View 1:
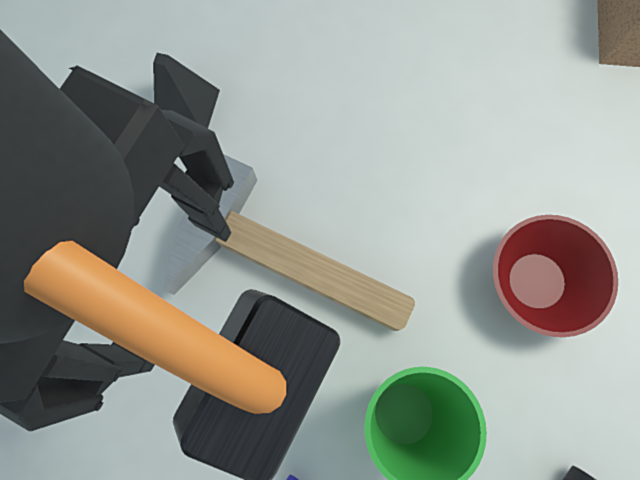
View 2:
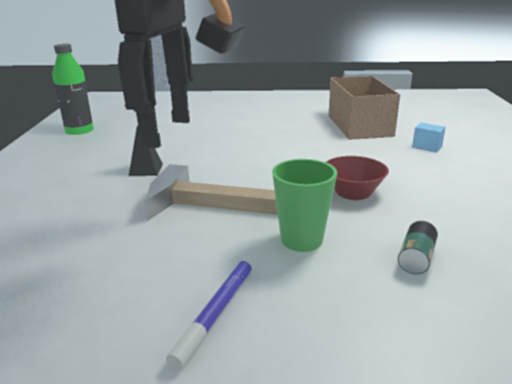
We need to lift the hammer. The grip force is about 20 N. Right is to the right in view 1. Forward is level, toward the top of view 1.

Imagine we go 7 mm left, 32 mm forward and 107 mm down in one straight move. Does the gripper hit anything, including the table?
Yes.
